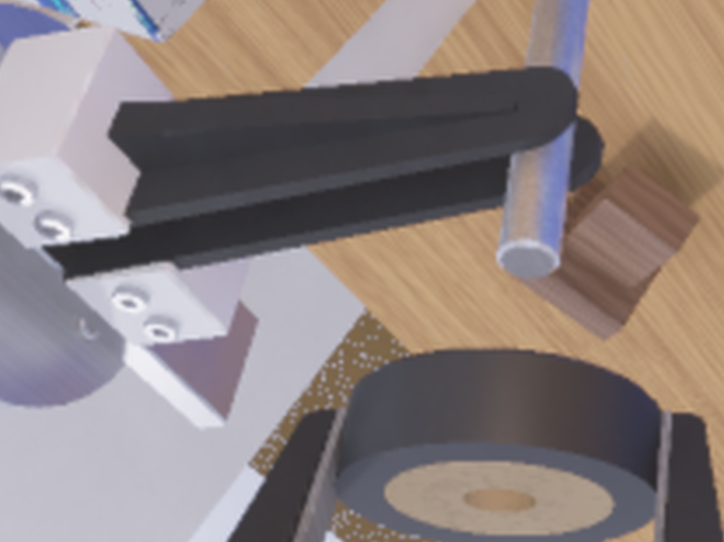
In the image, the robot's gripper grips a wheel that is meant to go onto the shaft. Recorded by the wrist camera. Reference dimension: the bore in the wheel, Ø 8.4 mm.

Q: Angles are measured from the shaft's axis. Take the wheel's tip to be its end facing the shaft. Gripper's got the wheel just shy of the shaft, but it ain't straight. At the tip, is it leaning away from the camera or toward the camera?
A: Toward

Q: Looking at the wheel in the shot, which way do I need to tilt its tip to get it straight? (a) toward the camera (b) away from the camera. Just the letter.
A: b

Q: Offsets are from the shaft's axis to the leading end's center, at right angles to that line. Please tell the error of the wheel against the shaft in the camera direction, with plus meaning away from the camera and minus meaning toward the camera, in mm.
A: +1.5 mm
